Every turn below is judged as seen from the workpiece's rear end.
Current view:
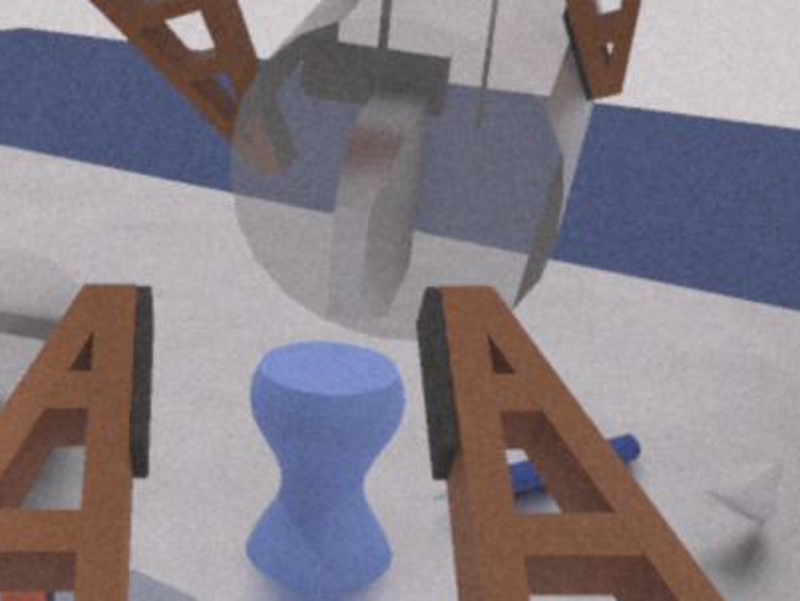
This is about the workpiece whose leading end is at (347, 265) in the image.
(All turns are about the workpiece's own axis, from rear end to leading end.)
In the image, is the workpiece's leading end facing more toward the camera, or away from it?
toward

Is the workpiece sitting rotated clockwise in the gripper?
no

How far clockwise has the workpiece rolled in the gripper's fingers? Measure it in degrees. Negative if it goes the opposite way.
-24
